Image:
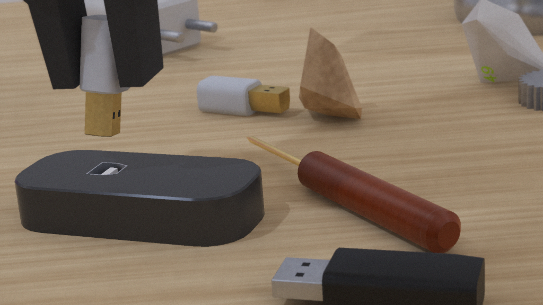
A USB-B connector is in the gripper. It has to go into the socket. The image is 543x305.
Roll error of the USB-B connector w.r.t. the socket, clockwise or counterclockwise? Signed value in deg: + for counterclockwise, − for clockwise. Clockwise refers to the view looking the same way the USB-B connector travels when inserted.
3
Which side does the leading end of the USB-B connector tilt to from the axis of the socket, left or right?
left
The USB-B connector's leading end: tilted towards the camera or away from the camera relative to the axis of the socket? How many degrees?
towards, 5°
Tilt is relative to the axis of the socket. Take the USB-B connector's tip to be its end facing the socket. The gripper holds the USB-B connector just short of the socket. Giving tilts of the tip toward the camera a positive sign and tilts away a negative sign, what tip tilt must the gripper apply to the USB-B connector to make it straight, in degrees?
-5°
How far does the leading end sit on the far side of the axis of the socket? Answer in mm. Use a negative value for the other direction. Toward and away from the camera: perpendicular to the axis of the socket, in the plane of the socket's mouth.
-0.1
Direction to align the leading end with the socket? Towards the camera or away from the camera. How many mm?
away, 0.1 mm
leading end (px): (103, 133)
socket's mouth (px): (108, 169)
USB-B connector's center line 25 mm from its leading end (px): (106, 41)
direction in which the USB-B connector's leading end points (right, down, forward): [-0.07, 0.97, 0.22]
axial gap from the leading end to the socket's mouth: 10.3 mm
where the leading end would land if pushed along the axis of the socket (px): (107, 169)
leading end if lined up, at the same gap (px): (103, 133)
